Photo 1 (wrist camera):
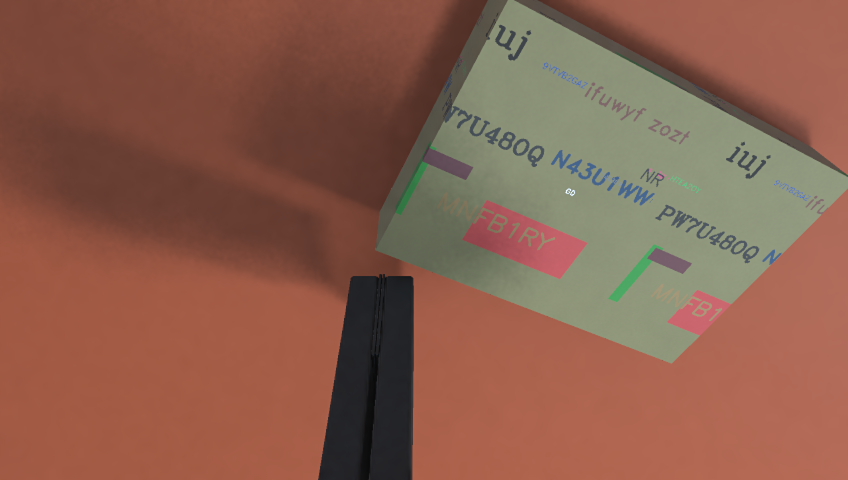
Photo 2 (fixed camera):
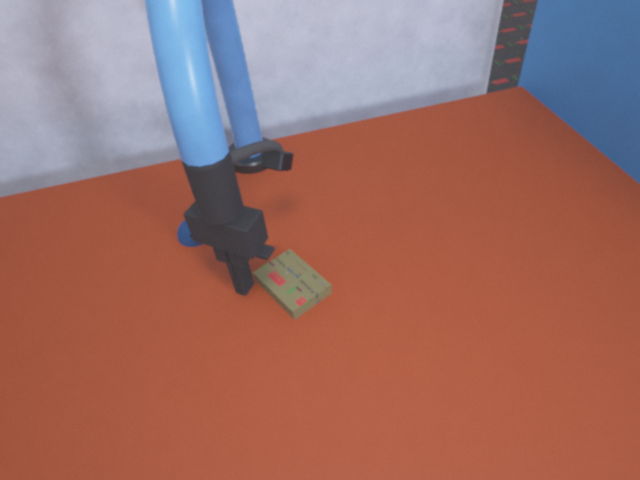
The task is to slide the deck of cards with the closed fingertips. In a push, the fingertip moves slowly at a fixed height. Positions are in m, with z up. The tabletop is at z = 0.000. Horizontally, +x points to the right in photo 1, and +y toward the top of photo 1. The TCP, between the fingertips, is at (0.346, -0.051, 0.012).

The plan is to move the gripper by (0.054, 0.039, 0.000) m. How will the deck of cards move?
It slides, and turns clockwise by about 30° (seen from above).
